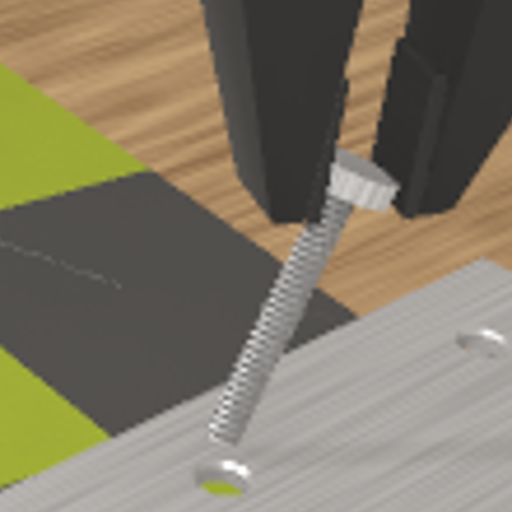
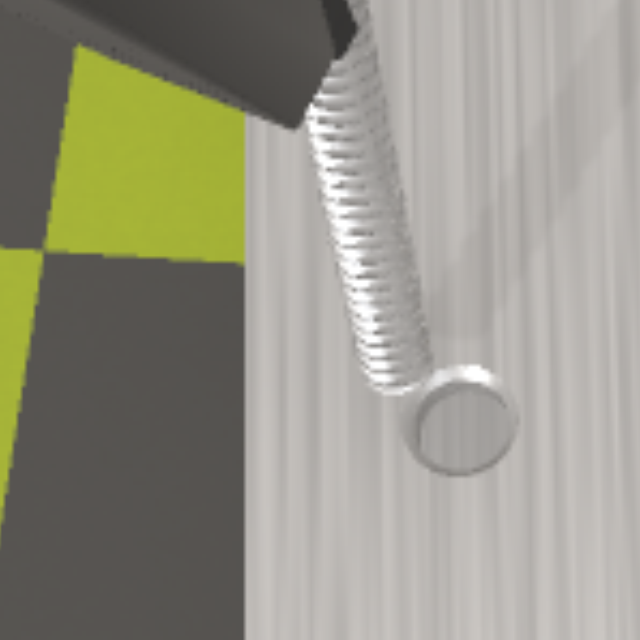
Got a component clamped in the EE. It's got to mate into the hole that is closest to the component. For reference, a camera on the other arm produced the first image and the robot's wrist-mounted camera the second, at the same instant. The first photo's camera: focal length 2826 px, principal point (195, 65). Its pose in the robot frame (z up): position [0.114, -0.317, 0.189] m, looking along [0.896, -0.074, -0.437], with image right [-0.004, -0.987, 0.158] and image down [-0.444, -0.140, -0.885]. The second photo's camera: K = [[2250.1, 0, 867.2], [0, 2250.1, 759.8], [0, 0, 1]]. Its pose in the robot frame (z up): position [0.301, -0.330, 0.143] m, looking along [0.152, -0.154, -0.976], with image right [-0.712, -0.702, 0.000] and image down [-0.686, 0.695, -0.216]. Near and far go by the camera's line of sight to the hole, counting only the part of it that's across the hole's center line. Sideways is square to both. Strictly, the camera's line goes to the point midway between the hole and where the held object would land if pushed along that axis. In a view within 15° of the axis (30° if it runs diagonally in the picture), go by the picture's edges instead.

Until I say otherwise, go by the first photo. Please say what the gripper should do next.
Tilt the component's rear end 14° left and 16° towards the camera, pivoting on its bottom. Shift the component 1.1 mm right and 3.4 mm towards the camera. Then slide it straight in.
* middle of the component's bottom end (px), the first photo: (220, 438)
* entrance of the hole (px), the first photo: (223, 477)
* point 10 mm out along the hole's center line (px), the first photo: (240, 393)
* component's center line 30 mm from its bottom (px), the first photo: (349, 173)
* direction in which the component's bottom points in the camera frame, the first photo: [-0.42, 0.89, 0.18]
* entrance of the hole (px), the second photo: (460, 421)
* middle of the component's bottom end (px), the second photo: (397, 369)
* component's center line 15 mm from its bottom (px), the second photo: (352, 145)
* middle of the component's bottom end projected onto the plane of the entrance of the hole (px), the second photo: (406, 386)
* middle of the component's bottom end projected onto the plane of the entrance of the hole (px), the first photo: (216, 457)
